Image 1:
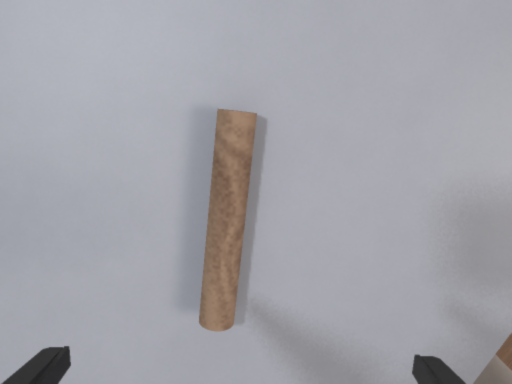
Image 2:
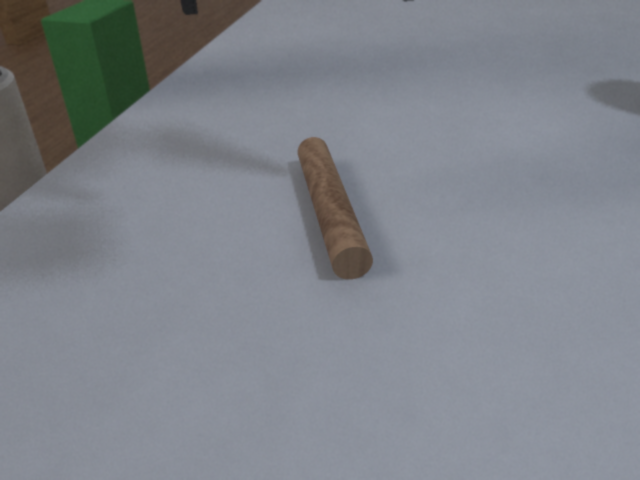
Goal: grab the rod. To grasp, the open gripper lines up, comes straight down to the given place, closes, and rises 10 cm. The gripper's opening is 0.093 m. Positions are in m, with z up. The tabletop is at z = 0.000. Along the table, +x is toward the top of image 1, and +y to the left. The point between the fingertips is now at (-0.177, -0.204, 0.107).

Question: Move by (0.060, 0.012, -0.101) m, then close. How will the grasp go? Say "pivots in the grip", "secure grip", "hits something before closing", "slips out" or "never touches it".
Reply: secure grip

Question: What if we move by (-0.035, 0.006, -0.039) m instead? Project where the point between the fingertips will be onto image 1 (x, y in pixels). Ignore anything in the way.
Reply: (231, 374)
